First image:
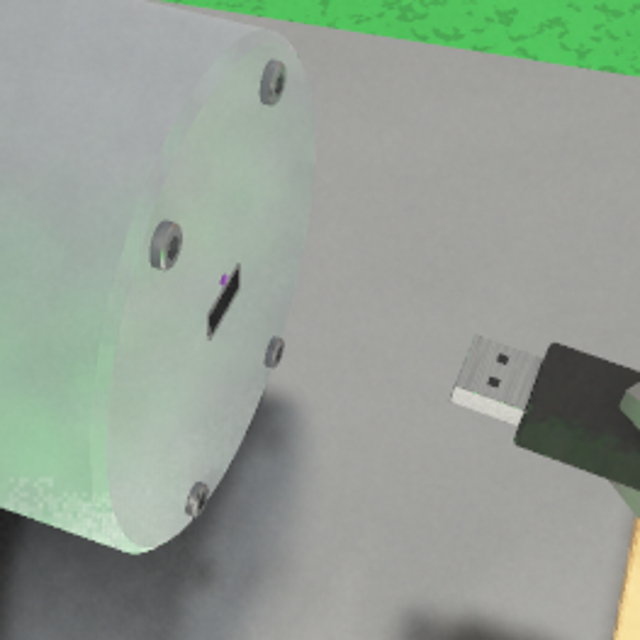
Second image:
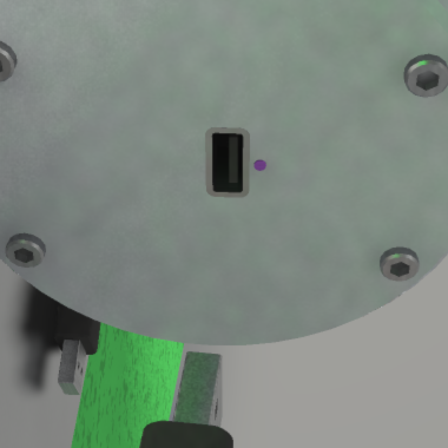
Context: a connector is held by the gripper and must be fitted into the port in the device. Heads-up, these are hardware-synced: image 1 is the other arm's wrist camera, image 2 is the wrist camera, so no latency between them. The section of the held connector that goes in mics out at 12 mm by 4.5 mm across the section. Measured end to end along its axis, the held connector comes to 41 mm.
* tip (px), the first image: (462, 367)
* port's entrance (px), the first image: (224, 301)
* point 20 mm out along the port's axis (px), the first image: (332, 333)
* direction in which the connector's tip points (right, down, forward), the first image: [-0.92, -0.35, 0.16]
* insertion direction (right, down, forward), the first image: [-0.93, -0.30, 0.21]
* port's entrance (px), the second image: (227, 163)
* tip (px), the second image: (205, 382)
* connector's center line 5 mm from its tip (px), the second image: (199, 415)
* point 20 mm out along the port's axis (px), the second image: (219, 250)
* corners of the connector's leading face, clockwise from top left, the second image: (186, 349), (222, 353), (222, 414), (188, 411)
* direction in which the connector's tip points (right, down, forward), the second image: [0.10, -0.56, 0.82]
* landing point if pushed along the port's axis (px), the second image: (225, 168)
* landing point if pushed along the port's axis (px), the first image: (226, 298)
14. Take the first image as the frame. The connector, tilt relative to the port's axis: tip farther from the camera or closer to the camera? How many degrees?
2.3° closer
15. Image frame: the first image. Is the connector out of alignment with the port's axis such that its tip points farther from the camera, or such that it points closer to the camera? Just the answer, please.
closer
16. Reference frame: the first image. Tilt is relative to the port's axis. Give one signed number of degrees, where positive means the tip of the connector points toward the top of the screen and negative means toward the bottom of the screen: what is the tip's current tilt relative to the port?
3.3
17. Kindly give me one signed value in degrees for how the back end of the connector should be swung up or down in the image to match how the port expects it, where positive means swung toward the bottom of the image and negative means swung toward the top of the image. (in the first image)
-3.3°
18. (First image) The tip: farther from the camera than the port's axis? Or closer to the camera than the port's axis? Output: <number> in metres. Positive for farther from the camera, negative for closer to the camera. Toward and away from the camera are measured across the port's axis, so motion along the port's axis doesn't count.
0.001
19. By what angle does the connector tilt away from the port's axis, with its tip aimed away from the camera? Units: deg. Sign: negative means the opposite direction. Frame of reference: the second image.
0.7
